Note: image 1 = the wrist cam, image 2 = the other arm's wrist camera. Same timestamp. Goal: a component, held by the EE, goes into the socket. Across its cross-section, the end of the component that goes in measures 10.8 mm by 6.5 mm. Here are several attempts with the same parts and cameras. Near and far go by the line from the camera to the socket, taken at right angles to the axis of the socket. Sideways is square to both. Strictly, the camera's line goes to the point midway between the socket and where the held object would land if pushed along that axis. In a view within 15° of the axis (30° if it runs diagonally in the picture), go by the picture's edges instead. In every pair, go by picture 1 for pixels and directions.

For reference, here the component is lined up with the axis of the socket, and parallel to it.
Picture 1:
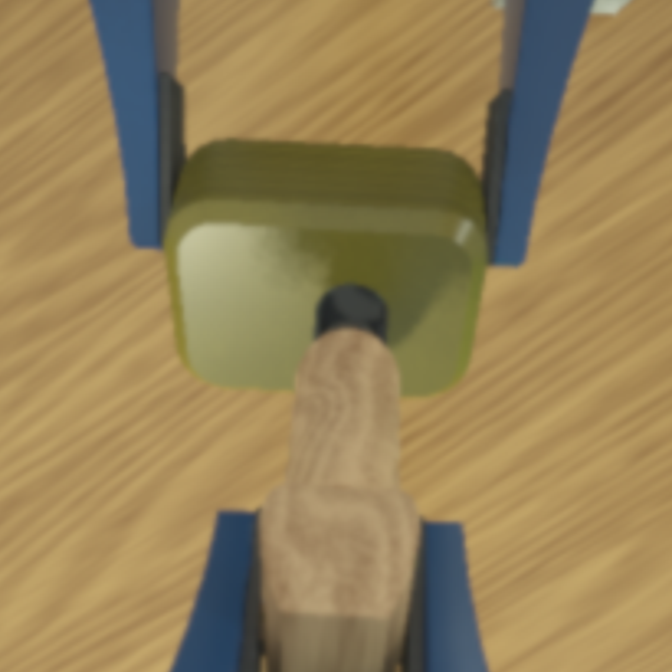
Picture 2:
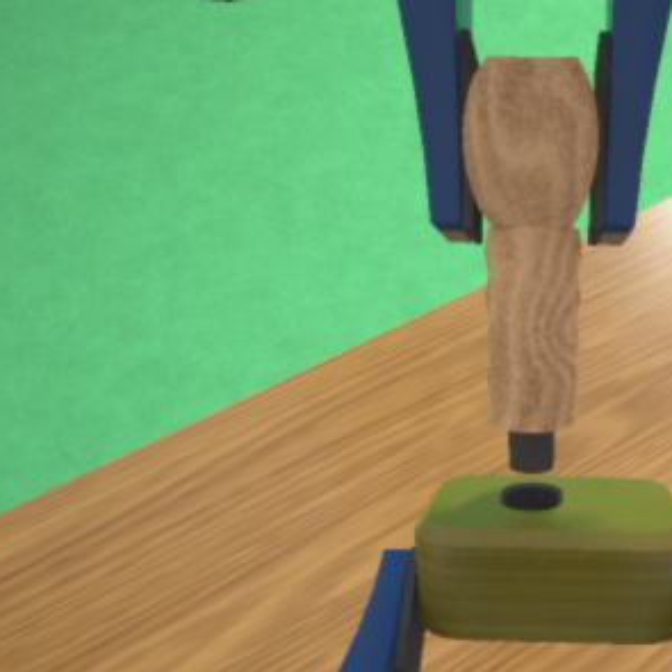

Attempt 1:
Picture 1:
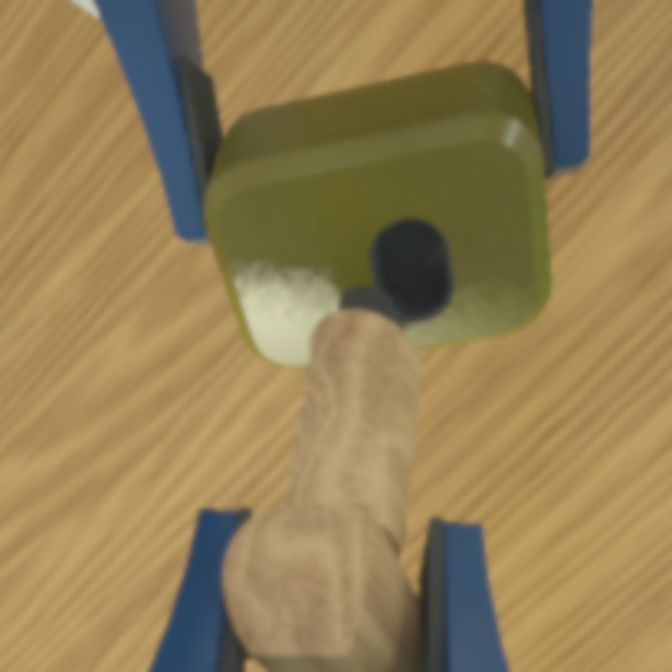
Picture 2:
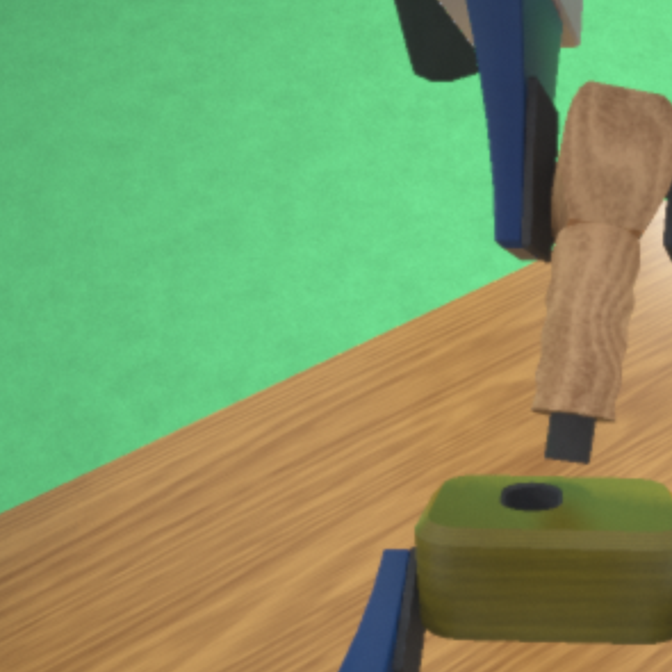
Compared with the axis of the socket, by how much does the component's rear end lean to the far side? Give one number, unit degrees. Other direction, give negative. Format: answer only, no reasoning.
16.3
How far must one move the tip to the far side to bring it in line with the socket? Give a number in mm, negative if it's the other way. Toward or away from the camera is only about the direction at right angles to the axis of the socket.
-2.9
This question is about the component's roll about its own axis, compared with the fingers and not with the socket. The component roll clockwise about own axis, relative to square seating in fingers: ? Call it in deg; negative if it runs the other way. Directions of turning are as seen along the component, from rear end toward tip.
-18.9
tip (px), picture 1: [371, 316]
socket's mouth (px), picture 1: [412, 272]
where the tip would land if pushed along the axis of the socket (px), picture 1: [373, 293]

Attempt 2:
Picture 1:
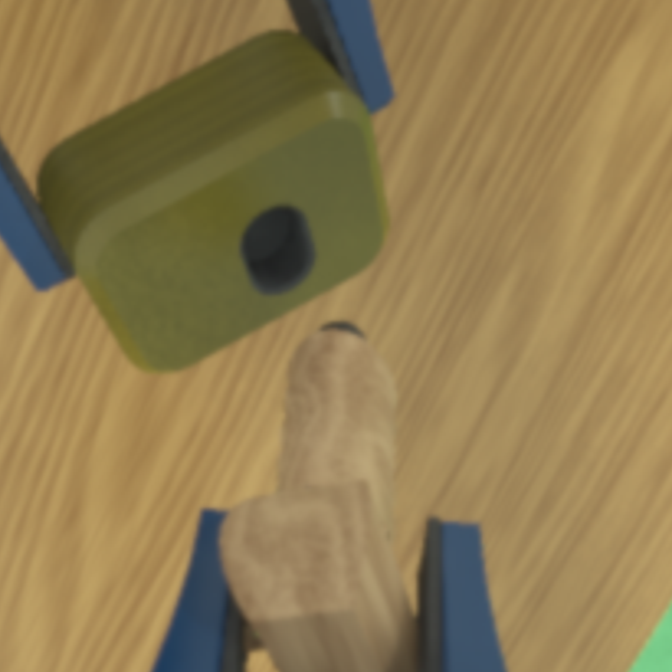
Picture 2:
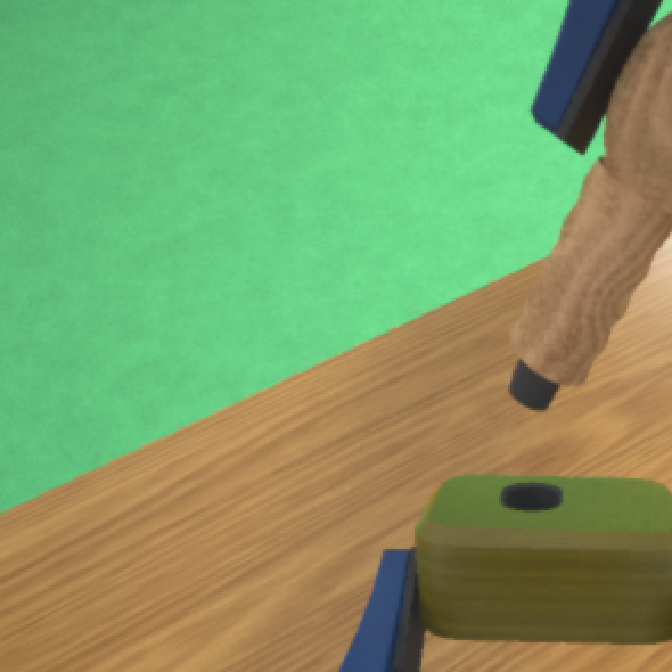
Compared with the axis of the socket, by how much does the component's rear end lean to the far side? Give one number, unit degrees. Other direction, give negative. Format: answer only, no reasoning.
-20.2
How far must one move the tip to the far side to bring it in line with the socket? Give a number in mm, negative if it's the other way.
-6.3
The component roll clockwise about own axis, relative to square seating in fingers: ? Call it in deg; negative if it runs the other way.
-17.4
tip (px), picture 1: [344, 355]
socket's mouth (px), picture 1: [278, 252]
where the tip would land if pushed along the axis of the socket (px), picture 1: [295, 285]

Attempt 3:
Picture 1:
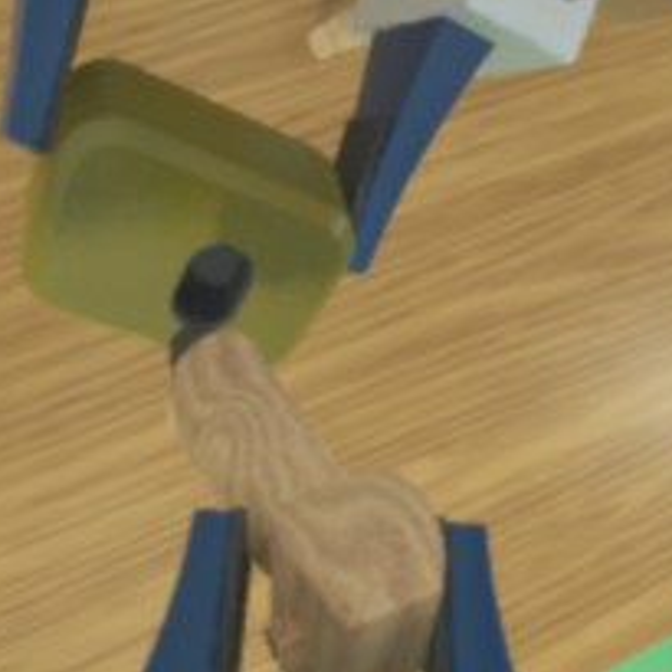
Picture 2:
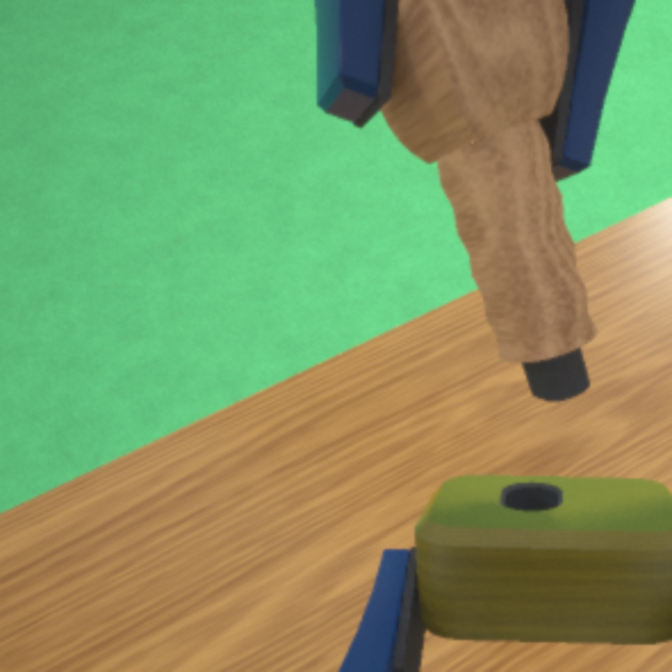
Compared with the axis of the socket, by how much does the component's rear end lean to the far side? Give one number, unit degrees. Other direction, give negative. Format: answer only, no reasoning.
3.4
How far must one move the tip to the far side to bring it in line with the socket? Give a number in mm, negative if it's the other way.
2.1
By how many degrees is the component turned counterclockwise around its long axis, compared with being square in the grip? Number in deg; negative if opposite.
-1.3
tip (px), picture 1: [193, 357]
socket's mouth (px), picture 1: [212, 289]
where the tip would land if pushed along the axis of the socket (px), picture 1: [184, 278]
